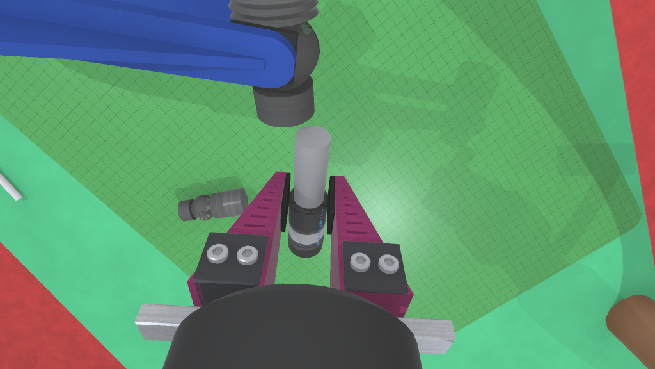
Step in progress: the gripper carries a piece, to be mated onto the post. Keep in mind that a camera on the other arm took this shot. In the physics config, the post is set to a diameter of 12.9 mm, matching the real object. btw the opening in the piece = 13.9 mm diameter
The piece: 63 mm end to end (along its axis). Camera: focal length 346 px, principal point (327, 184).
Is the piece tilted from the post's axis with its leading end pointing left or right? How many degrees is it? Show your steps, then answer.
Leading end at (286, 112)
30 mm back along its center line: (276, 25)
If it were straight, that would be at (286, 28)
The difference has a component of 10.1 px left
At about 3.36 px/mm, that's 10.1 / 3.36 = 3.0 mm
Its rear end leans asin(3.0 / 30) = 6° that way, so its leading end points right
=> 6° right

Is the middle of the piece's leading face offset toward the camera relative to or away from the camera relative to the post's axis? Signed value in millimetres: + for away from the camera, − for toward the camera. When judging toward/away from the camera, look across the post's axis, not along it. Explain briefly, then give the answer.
Leading end at (286, 112), post at (313, 136)
Gap along the axis ≈ 3.5 mm
Pushed straight on, it lands at (286, 120)
Its miss has a component of 15.5 px away from the camera
Scale that way ≈ 1.73 px/mm
Offset = 15.5 / 1.73 = 9.0 mm
=> 9.0

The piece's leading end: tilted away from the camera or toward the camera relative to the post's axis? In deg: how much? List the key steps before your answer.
If it were straight, the piece would be seen about 54° from end-on
It's seen about 60° from end-on
Its rear end leans 60 - 54 = 6° away from the camera, so its leading end points toward the camera
=> 6° toward

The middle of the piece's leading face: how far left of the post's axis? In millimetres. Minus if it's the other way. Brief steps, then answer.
Leading end at (286, 112), post at (313, 136)
Gap along the axis ≈ 3.5 mm
Pushed straight on, it lands at (286, 120)
Its miss has a component of 27.6 px left
Scale that way ≈ 2.77 px/mm
Offset = 27.6 / 2.77 = 10.0 mm
=> 10.0
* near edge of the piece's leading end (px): (284, 127)
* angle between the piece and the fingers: 79°
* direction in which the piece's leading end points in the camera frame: [0.02, 0.74, 0.67]
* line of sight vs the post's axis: 51°
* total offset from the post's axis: 13.4 mm
